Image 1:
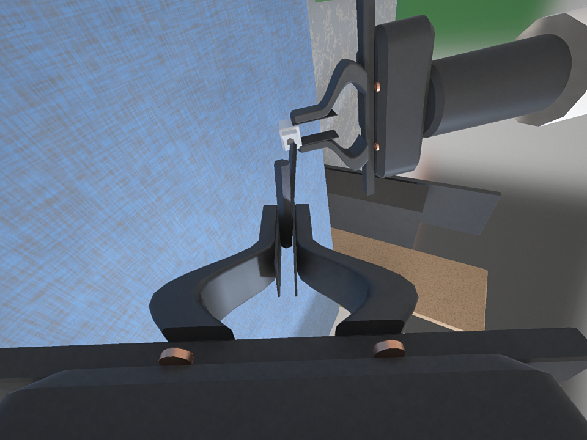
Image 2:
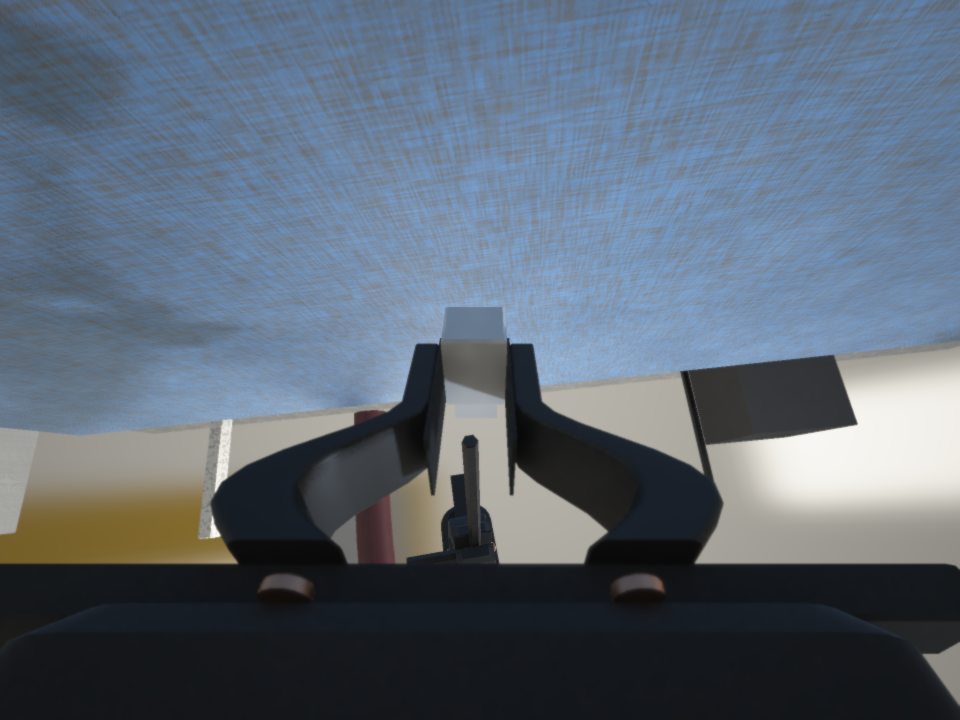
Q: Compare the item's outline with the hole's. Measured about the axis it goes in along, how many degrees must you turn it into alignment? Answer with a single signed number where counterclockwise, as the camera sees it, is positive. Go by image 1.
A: +9.9 degrees

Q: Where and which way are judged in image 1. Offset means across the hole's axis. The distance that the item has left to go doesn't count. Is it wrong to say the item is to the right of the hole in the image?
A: No

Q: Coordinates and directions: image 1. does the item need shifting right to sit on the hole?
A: no

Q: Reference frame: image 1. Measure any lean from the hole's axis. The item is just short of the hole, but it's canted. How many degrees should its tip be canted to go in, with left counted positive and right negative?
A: +2.7°

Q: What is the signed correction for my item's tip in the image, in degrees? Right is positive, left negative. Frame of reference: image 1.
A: -2.7°

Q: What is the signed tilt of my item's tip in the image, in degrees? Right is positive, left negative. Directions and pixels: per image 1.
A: 2.7°

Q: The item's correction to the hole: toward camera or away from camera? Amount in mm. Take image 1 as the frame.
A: Away from camera, 2.1 mm.

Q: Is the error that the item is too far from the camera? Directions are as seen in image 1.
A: No
